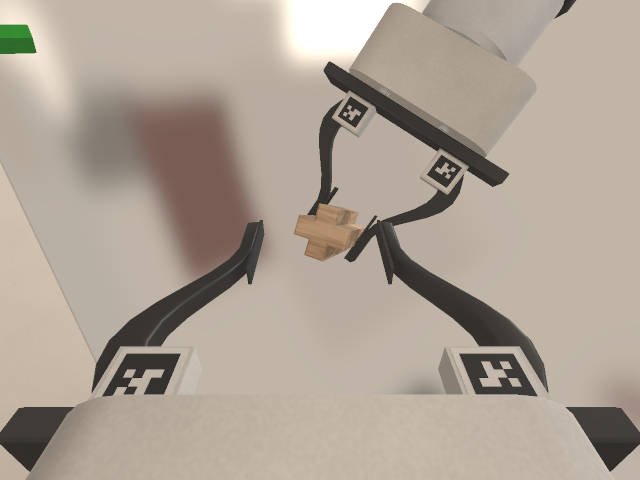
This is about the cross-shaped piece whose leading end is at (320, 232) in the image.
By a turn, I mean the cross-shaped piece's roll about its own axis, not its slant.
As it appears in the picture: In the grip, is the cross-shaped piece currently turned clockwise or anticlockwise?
Anticlockwise

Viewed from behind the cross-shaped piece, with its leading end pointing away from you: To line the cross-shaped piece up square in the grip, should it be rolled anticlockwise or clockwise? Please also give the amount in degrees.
18.2° anticlockwise

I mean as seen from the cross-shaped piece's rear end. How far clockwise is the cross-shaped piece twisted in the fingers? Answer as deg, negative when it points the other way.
18.2
